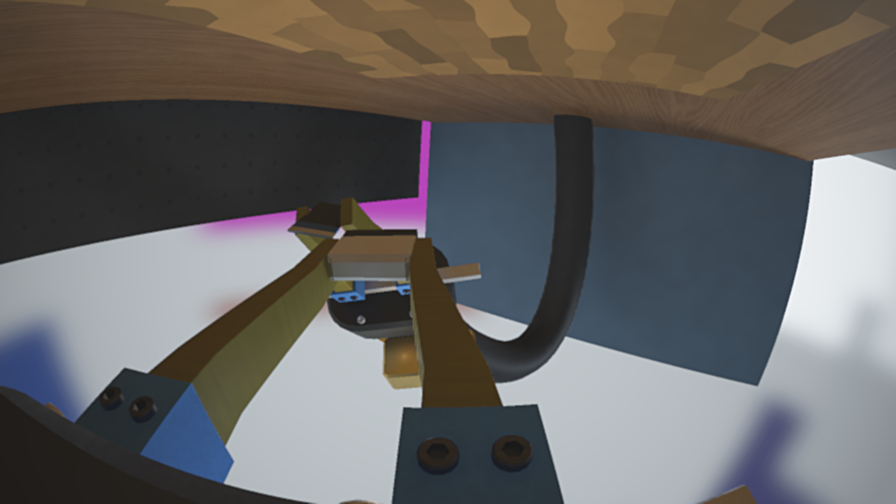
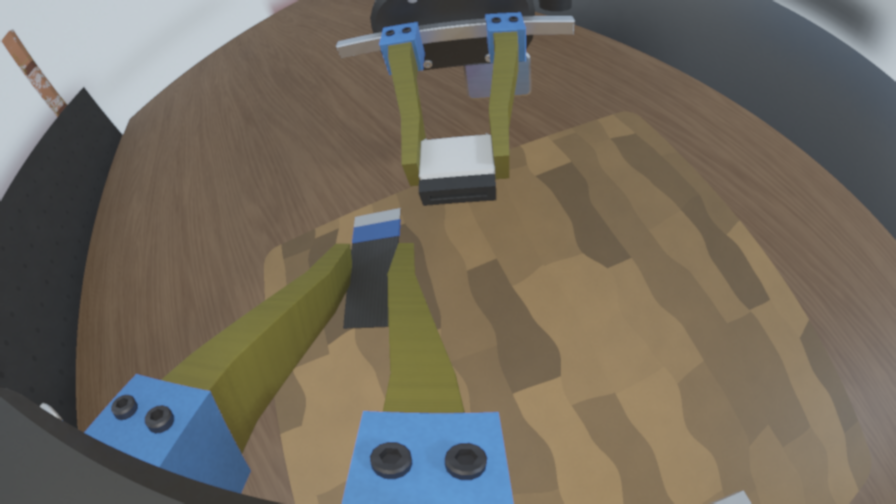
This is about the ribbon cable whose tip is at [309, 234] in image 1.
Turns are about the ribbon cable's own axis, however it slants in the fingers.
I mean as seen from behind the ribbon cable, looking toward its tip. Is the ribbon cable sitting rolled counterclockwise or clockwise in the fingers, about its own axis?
counterclockwise
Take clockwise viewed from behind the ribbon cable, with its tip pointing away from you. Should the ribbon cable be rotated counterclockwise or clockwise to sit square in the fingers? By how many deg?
clockwise, 19°
